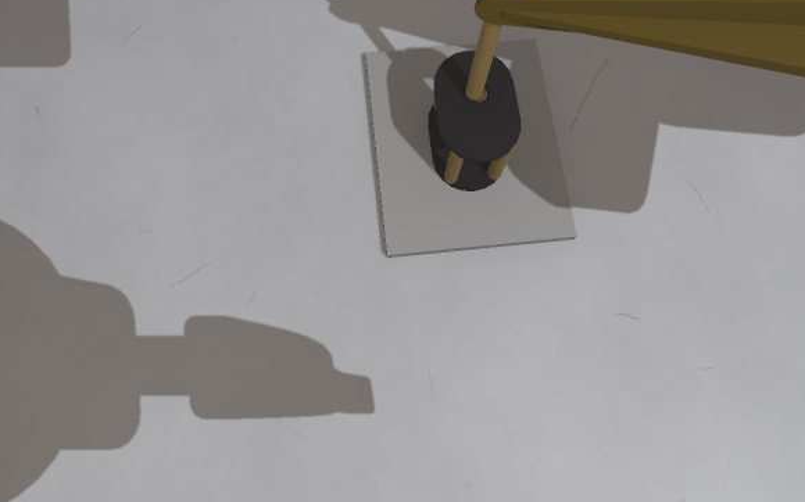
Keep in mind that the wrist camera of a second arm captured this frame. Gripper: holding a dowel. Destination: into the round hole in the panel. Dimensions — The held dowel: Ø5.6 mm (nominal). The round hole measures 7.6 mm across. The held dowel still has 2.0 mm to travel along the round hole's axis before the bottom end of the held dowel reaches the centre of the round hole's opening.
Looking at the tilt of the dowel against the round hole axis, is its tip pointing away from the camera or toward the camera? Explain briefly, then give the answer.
If it were straight, the dowel would be seen about 27° from end-on
It's seen about 33° from end-on
Its rear end leans 33 - 27 = 6° away from the camera, so its tip points toward the camera
So: Toward

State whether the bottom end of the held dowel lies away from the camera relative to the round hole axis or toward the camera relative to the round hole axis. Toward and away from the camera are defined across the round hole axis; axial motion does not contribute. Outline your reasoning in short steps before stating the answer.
Tip at (473, 93), round hole at (477, 91)
Gap along the axis ≈ 2.0 mm
Pushed straight in, it lands at (472, 95)
Its miss has a component of 5.4 px toward the camera
Scale that way ≈ 2.67 px/mm
Offset = 5.4 / 2.67 = 2.0 mm
So: Toward
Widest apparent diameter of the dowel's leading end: 17 px
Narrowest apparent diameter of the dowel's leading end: 14 px
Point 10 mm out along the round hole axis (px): (481, 77)
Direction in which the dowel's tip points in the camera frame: [-0.02, 0.45, 0.89]
